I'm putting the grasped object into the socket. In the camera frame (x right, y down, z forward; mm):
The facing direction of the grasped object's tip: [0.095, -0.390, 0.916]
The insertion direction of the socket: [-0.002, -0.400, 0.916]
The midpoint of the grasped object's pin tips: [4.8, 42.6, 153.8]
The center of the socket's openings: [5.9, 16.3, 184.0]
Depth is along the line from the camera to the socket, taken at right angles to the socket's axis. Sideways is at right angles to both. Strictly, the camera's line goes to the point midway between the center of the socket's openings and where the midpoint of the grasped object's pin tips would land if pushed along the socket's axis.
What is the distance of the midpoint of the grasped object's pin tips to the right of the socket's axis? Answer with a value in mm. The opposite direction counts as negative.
-1.9

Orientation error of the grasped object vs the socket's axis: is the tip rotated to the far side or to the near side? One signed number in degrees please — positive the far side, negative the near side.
1

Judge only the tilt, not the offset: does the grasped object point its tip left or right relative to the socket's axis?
right

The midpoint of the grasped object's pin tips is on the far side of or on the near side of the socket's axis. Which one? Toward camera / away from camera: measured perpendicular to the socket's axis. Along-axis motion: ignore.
far side
